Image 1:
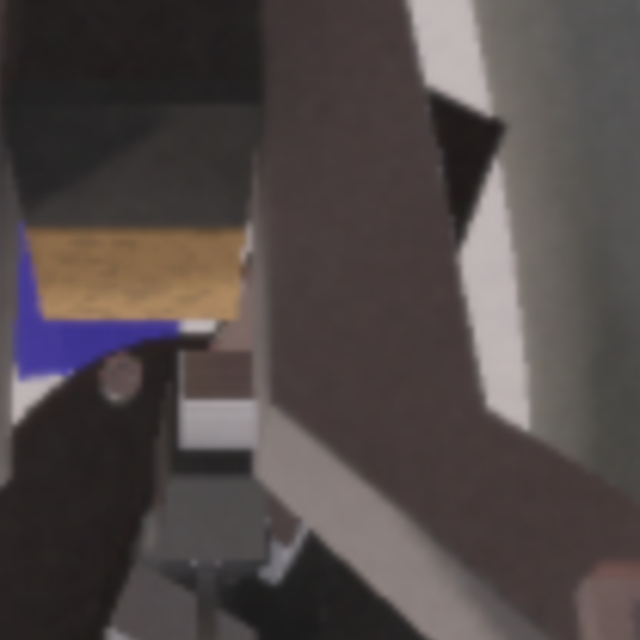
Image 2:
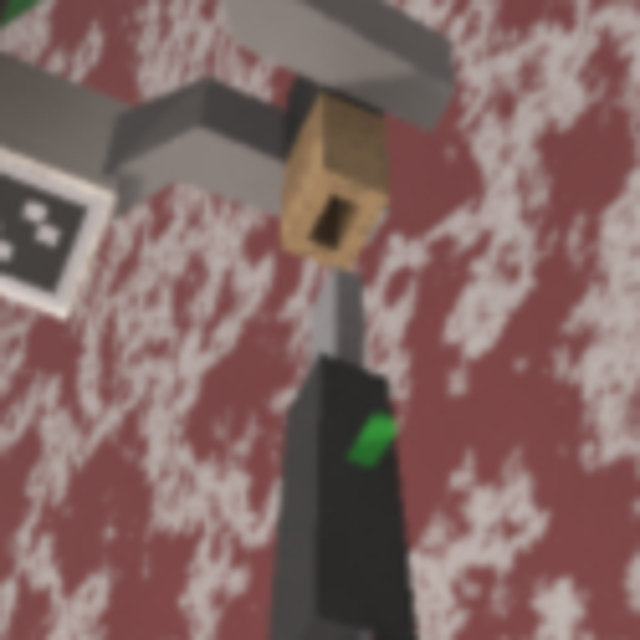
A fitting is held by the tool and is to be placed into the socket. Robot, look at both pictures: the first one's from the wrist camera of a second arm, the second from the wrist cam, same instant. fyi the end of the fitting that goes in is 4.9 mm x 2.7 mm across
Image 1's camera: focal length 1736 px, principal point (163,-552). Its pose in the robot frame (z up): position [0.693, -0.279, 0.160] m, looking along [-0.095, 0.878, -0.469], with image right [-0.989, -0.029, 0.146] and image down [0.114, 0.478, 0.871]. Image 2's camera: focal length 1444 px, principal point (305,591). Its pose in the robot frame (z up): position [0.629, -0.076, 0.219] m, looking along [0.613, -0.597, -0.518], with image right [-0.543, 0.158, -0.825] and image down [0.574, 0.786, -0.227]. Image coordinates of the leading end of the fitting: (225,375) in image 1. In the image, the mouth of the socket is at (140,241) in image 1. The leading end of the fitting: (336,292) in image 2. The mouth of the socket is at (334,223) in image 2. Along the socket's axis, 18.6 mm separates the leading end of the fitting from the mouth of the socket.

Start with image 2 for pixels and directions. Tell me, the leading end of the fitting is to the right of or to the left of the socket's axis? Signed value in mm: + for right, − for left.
0.1
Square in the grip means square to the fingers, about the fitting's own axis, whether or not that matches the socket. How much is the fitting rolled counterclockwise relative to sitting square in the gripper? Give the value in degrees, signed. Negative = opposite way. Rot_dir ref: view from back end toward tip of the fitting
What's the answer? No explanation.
-26.7
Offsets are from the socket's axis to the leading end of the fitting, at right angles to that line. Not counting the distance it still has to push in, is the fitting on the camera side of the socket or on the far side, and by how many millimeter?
On the camera side, 5.1 mm.
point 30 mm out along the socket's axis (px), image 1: (145,380)
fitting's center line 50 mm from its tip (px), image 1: (206,521)
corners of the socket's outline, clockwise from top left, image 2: (331,192), (363,205), (337,252), (306,239)
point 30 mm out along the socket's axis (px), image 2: (336,429)
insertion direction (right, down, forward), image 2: [0.01, -0.73, 0.69]
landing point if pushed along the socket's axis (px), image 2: (335,174)
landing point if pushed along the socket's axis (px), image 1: (235,287)
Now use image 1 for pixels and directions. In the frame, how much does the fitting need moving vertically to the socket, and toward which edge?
2.1 mm, toward the top edge
